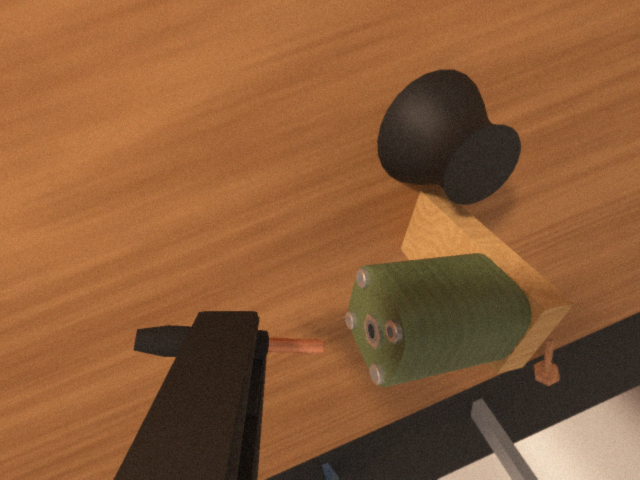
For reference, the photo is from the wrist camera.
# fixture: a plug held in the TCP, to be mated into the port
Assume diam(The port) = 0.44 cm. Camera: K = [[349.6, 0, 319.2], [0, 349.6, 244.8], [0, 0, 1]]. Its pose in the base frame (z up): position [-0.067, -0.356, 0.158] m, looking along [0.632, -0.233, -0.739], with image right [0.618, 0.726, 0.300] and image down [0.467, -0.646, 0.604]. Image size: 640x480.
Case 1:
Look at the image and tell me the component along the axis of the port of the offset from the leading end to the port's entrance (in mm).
14 mm
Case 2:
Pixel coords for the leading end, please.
(322, 346)
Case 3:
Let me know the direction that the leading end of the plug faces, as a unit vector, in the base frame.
[0.89, 0.46, 0.06]
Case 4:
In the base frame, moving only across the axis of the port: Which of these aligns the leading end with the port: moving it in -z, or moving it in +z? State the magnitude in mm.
+z, 2 mm
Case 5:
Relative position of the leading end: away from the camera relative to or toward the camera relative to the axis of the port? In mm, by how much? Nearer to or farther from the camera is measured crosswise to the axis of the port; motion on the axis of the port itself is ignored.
away, 7 mm
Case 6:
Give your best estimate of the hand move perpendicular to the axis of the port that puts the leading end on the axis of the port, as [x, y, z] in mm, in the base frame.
[-4.5, 5.0, 2.4]
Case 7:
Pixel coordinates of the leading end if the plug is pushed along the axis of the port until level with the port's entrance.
(363, 339)
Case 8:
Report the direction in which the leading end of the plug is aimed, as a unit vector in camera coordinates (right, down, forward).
[0.90, 0.15, 0.41]
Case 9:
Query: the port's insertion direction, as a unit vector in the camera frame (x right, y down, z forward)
[0.94, -0.08, 0.32]
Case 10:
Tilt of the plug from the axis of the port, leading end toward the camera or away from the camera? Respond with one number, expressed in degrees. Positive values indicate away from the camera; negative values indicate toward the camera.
10
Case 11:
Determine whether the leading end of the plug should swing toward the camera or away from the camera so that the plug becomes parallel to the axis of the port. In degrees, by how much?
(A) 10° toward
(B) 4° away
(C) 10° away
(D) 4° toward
A
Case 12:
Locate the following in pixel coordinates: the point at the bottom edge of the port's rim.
(372, 338)
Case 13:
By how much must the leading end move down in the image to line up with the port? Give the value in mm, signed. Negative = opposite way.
-2
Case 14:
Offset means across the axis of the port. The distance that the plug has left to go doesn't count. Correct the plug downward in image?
No
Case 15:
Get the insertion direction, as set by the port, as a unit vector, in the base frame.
[0.75, 0.67, 0.00]
